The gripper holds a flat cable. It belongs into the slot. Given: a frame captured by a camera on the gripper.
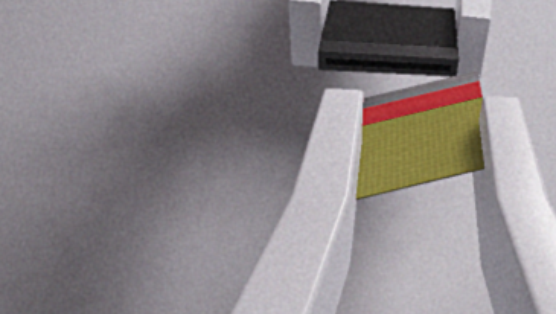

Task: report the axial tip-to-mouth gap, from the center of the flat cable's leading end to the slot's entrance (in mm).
8.9 mm
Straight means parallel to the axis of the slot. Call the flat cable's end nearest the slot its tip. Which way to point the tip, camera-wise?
Toward the camera.
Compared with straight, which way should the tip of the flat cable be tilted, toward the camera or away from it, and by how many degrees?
Toward the camera, 3.5°
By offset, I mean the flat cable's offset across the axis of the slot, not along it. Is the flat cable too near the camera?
Yes
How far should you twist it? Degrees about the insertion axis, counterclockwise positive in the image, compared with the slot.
-19.2
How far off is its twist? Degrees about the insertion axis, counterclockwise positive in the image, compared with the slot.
+19.2
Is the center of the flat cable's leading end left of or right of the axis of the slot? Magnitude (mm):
right, 7.1 mm
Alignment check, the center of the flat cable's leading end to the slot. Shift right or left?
left
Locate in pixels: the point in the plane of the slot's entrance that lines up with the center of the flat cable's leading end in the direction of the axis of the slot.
(417, 63)
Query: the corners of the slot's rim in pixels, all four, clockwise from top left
(325, 58), (450, 65), (449, 72), (325, 65)
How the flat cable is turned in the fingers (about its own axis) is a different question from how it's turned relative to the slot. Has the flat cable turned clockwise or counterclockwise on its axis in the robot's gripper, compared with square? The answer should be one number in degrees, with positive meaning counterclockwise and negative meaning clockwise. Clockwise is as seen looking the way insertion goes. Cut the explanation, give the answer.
19.2
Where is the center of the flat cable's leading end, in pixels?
(417, 86)
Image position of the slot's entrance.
(389, 65)
